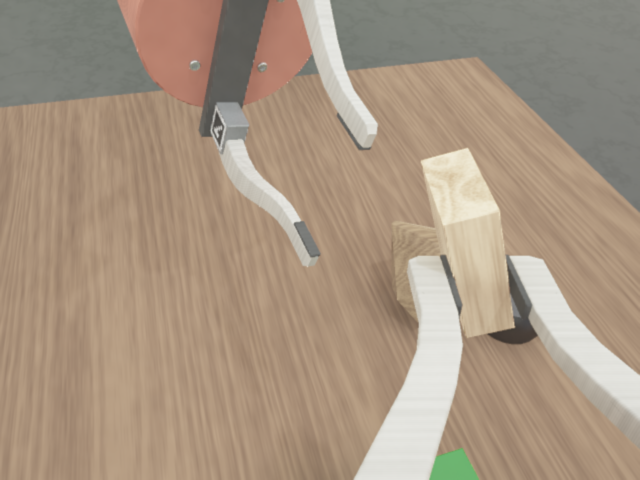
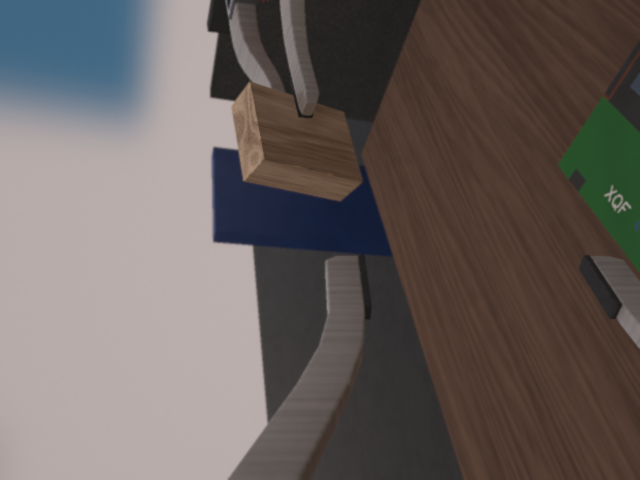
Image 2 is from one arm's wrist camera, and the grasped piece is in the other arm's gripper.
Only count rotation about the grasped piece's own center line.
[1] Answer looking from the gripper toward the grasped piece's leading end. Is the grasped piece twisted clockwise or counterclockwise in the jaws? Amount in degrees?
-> counterclockwise, 18 degrees
